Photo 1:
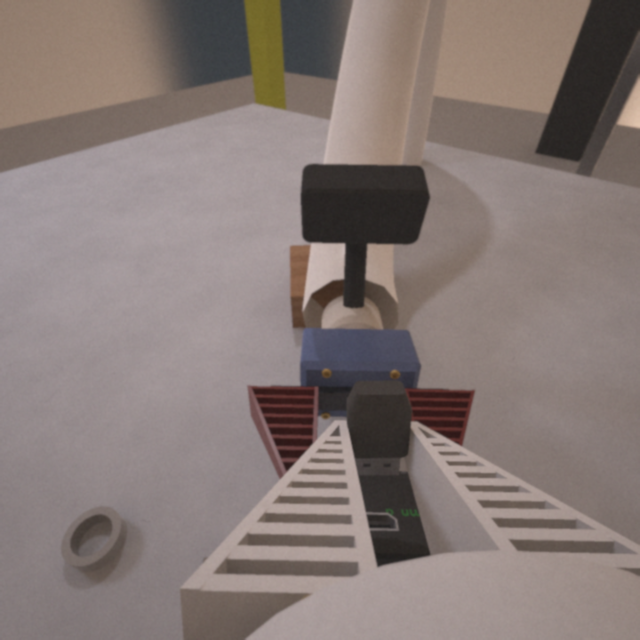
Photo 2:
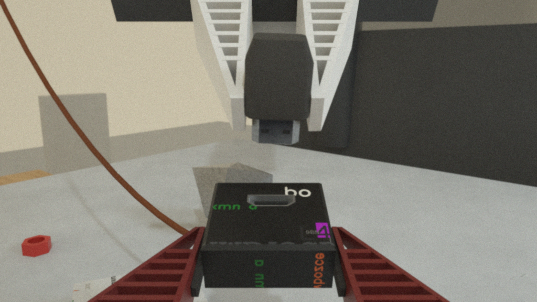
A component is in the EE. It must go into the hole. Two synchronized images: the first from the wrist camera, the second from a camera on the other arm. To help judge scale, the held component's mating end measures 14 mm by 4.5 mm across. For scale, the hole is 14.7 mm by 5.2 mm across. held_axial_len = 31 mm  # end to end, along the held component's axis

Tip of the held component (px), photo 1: (375, 470)
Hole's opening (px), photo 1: (373, 521)
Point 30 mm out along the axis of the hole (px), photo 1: (381, 456)
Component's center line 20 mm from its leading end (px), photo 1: (378, 419)
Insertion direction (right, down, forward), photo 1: [-0.01, 0.89, 0.45]
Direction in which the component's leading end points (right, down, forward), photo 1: [0.02, 0.91, 0.41]
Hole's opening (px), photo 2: (271, 200)
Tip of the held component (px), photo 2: (274, 140)
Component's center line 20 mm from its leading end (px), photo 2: (278, 77)
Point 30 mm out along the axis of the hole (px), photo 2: (271, 116)
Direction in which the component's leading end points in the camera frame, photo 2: [-0.04, 0.86, 0.51]
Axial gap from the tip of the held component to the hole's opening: 23 mm
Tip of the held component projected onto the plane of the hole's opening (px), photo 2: (274, 202)
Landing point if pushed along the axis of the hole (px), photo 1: (370, 517)
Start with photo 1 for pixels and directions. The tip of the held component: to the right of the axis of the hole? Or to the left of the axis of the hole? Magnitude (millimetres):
1 mm left
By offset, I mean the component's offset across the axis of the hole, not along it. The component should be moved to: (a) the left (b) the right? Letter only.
b
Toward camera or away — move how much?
1 mm toward the camera.
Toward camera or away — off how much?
1 mm away from the camera.
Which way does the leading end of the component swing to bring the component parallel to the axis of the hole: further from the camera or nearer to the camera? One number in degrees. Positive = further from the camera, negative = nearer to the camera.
2
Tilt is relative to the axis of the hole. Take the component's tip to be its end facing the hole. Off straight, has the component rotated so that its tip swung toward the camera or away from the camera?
Toward the camera
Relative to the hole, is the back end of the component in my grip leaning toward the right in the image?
No
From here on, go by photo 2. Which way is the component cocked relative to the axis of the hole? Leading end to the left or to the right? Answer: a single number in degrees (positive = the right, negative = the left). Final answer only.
-2
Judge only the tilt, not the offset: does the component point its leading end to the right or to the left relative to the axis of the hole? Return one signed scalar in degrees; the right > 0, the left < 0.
-2
